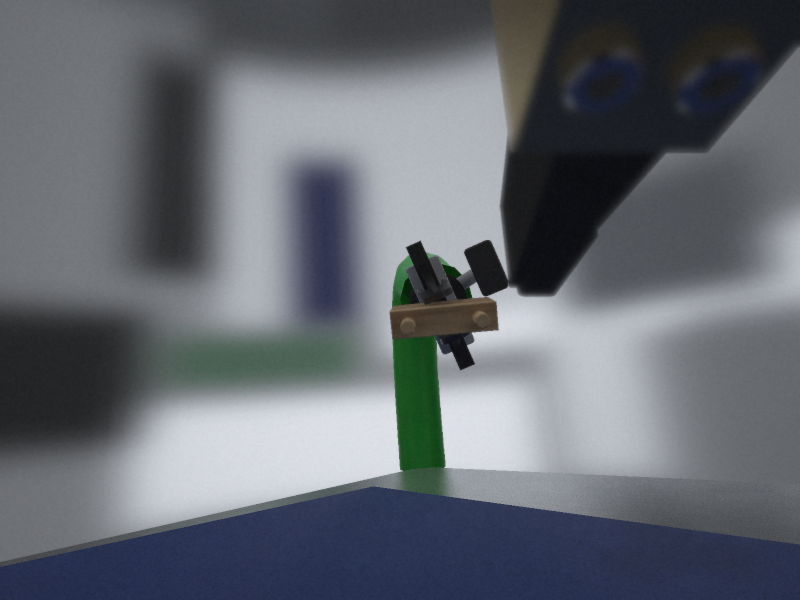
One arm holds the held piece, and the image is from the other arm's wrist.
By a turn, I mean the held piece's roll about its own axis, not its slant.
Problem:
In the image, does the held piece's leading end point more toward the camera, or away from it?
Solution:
Toward
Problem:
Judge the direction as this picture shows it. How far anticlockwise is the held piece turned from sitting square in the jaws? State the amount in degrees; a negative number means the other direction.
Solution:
-18
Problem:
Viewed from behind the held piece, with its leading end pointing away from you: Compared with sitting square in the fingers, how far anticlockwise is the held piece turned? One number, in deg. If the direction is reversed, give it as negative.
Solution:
18
